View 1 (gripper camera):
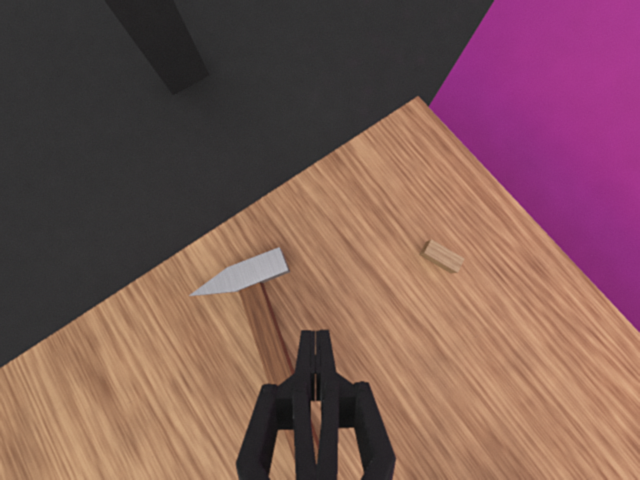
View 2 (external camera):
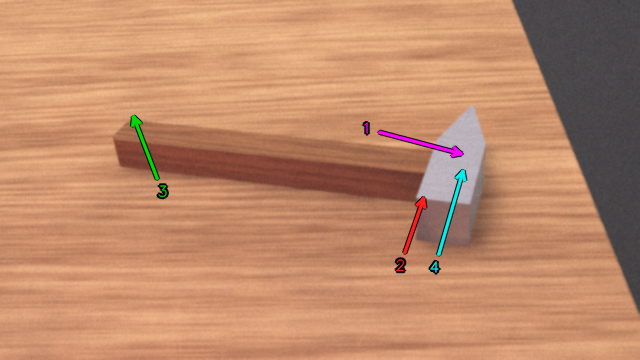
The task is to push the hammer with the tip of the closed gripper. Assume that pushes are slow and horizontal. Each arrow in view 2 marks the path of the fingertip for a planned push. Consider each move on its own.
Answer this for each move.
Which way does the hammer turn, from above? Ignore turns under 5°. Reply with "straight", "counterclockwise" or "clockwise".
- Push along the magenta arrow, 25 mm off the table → clockwise
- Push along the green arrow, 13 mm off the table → clockwise
